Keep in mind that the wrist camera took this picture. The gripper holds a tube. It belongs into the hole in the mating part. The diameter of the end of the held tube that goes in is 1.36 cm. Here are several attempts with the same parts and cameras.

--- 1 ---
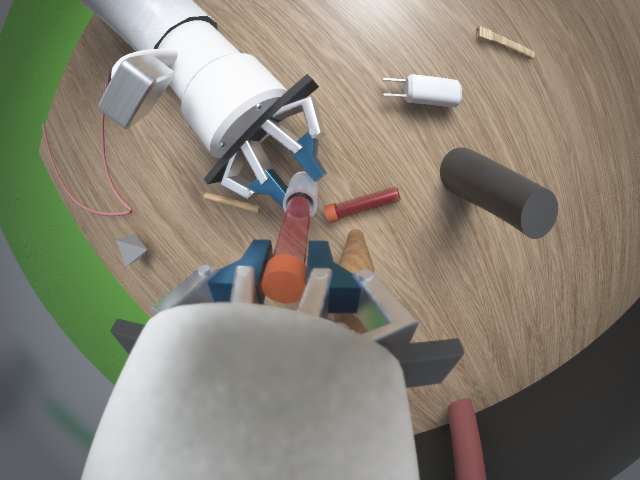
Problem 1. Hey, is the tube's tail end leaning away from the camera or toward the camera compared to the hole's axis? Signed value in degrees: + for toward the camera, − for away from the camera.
0

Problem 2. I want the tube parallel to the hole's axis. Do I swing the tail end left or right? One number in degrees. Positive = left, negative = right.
0

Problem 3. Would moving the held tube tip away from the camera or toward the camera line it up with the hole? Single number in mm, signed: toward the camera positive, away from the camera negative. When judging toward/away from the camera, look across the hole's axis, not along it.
0.0
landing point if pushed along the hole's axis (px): (299, 205)
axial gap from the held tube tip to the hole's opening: 1.6 mm

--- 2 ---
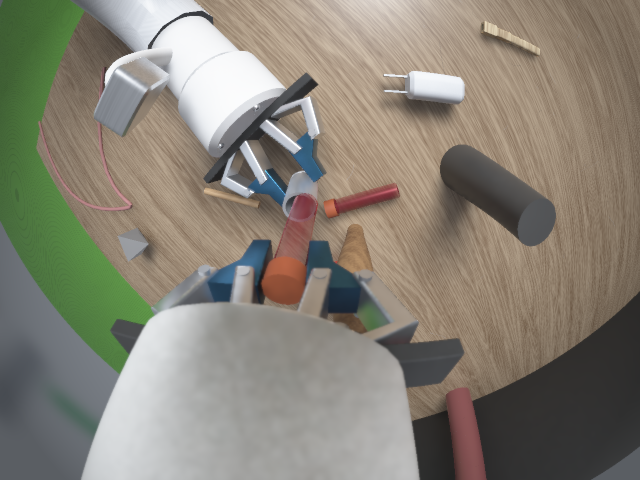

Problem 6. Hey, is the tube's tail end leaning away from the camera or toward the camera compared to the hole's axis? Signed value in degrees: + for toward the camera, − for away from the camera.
0

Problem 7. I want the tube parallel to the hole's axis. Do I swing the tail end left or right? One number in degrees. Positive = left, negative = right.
-4

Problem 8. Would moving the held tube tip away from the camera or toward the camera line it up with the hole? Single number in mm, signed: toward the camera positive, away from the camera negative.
-4.9
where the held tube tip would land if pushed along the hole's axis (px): (306, 201)
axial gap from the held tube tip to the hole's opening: 2.2 mm

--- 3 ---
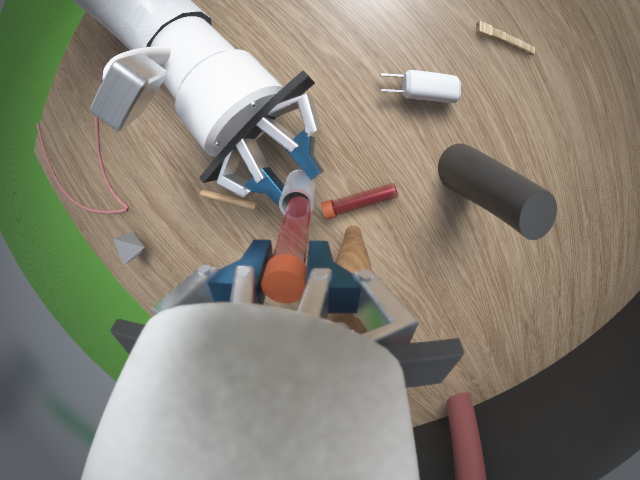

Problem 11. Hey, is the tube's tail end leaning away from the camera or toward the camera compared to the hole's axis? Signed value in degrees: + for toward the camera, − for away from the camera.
+2

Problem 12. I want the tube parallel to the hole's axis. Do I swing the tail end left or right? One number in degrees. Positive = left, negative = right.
-1

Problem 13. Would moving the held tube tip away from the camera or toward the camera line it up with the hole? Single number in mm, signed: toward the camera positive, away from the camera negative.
+0.4
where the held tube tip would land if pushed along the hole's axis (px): (299, 206)
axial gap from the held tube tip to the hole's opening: 0.4 mm

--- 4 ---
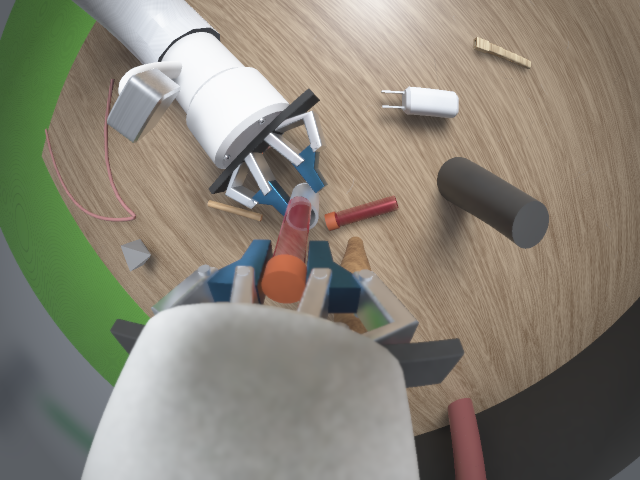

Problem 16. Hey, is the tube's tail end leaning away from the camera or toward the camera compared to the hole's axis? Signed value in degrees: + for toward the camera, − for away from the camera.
-1

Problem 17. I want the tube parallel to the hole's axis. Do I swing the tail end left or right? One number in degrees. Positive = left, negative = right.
0

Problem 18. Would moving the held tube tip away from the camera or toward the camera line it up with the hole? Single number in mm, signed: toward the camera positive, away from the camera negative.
-8.9
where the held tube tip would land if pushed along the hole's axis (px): (300, 202)
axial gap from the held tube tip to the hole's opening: 5.2 mm

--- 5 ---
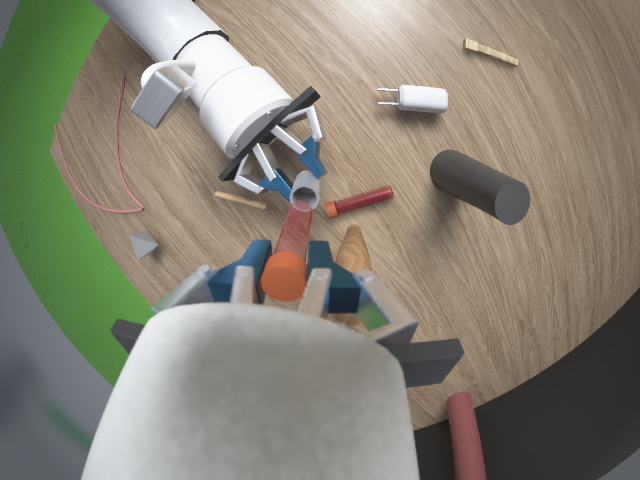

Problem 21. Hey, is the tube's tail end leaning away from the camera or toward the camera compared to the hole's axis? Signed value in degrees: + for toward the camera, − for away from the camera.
+2

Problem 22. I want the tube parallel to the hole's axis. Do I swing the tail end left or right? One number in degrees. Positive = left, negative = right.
-1

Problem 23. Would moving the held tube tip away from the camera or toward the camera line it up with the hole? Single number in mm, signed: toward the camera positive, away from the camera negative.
-3.4
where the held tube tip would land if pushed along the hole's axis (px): (304, 193)
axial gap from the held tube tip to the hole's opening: 25.9 mm

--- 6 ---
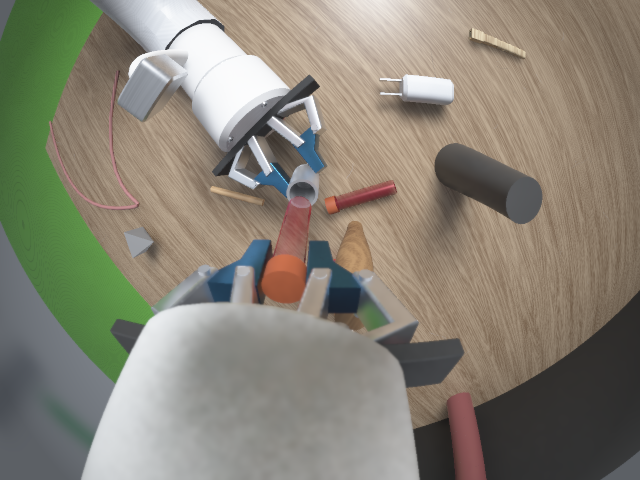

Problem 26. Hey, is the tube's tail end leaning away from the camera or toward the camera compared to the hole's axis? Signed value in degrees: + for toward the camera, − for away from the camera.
0

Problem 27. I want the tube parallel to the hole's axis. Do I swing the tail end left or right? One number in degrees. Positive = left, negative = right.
0

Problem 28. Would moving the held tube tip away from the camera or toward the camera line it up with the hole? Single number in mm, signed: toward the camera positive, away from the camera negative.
+0.5
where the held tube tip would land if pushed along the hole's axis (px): (302, 194)
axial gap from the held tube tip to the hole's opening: 16.9 mm

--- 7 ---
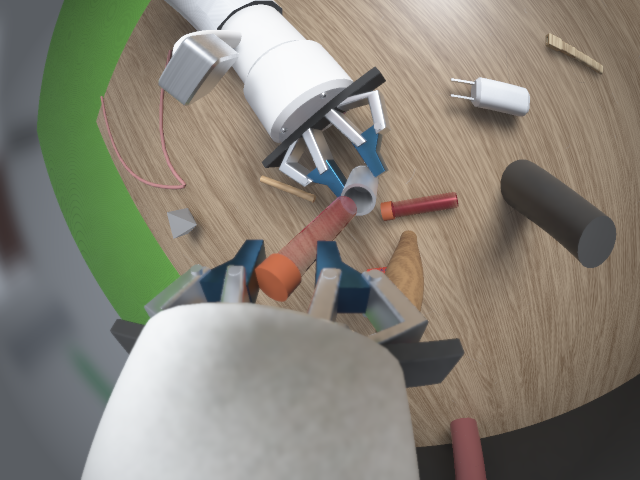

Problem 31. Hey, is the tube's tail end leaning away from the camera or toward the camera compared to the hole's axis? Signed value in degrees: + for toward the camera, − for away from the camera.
-6

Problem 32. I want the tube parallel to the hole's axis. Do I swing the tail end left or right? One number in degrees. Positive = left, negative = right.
-15

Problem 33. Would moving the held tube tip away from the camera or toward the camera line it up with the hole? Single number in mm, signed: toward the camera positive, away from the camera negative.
+2.7
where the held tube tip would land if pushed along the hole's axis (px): (348, 201)
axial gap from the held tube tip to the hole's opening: 6.8 mm

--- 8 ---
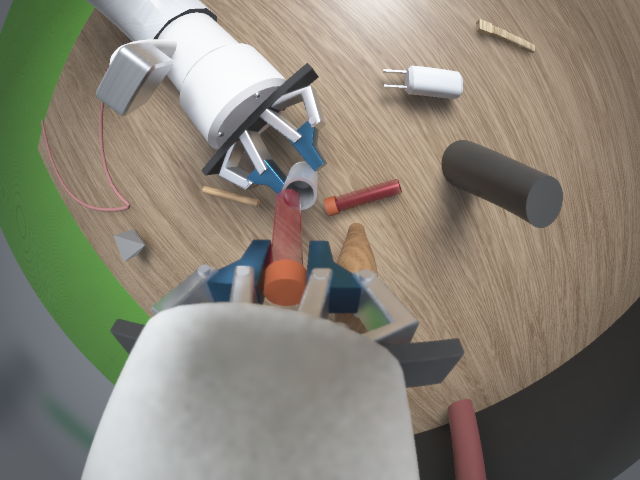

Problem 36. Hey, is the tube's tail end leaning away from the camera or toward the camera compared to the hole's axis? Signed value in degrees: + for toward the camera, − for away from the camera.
-5

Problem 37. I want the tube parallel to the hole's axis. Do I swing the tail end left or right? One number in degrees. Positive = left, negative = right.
+8

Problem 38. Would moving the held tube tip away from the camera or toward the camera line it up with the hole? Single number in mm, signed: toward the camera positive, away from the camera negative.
+3.5
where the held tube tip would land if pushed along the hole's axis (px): (288, 197)
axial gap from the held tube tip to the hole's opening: 1.7 mm
